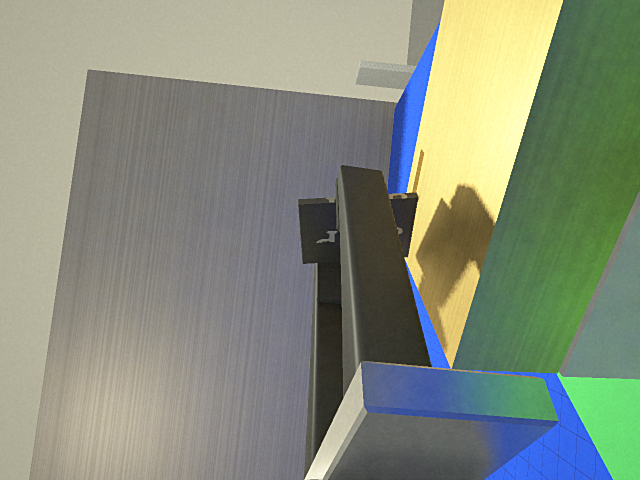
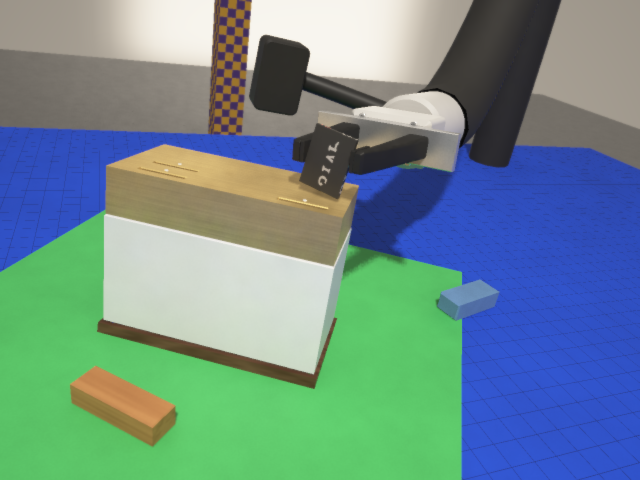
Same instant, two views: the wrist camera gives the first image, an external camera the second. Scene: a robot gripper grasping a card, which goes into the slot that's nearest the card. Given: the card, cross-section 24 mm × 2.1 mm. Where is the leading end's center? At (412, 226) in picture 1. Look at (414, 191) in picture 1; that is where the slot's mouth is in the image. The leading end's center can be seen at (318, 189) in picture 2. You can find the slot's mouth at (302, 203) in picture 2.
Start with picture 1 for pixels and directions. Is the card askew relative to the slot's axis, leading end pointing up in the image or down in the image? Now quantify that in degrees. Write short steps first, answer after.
Leading end at (412, 226)
30 mm back along its center line: (307, 233)
If it were straight, that would be at (307, 219)
The difference has a component of 13.5 px down in the image
At about 3.56 px/mm, that's 13.5 / 3.56 = 3.8 mm
Its rear end leans asin(3.8 / 30) = 7° that way, so its leading end points up in the image
Final answer: Up, 7°
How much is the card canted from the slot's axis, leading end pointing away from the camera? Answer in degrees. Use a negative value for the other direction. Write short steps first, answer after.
If it were straight, the card would be seen about 74° from end-on
It's seen about 77° from end-on
Its rear end leans 77 - 74 = 3° away from the camera, so its leading end points towards the camera
Final answer: -3
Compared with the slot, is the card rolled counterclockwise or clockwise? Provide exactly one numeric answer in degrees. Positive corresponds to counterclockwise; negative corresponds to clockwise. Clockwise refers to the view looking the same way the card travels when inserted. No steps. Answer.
-18
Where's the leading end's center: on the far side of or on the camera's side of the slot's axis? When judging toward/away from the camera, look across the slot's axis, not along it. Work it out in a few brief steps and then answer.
Picture 1: leading end at (412, 226), slot at (414, 191)
Picture 2: leading end at (318, 189), slot at (302, 203)
Let g be the gap along the axis, d the offset away from picture 1's camera, and s the offset downward in picture 1
s ≈ 10.6 mm
In picture 1 it looks -0.4 mm out along the axis: 0.96 g + 0.28 d - 0.01 s = -0.4
In picture 2 it looks 8.3 mm out along the axis: 0.95 g - 0.3 d + 0.07 s = 8.3
Solving: g = 3.7 mm, d = -13.6 mm
Final answer: Camera's side
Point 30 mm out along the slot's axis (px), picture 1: (318, 184)
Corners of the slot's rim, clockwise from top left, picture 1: (421, 150), (423, 153), (408, 229), (405, 224)
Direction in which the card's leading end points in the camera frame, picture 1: [1.00, -0.06, 0.03]
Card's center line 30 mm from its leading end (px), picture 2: (336, 135)
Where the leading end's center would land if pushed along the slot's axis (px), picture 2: (317, 196)
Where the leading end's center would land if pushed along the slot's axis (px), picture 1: (424, 227)
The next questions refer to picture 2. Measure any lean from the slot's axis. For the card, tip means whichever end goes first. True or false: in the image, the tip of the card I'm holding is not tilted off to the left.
False
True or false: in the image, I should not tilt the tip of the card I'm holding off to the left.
True
